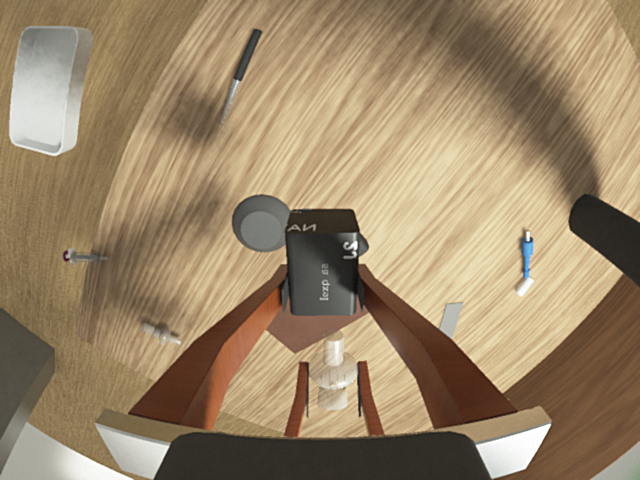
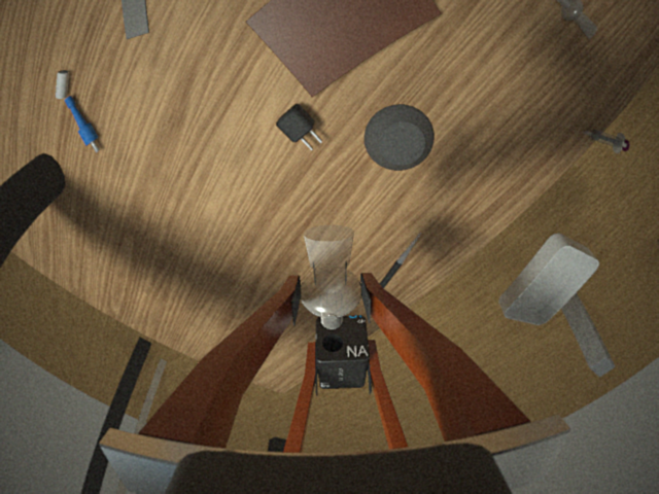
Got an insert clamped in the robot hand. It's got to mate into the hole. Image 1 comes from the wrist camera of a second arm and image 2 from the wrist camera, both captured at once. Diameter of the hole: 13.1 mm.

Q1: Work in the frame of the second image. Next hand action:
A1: It's lined up and straight, so slide it straight in.
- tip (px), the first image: (333, 335)
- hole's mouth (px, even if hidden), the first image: (334, 301)
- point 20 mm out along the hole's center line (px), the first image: (333, 330)
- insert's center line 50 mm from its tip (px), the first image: (332, 391)
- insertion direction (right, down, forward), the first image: [-0.01, -0.92, -0.40]
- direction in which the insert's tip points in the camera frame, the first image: [-0.01, -0.92, -0.39]
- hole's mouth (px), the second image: (332, 343)
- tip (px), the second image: (331, 321)
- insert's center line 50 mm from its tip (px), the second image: (329, 257)
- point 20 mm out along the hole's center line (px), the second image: (332, 325)
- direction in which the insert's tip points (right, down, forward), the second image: [0.02, 0.73, 0.68]
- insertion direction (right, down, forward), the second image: [0.03, 0.74, 0.68]
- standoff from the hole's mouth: 24 mm
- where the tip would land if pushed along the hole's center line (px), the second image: (332, 342)
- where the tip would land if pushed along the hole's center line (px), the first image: (334, 300)
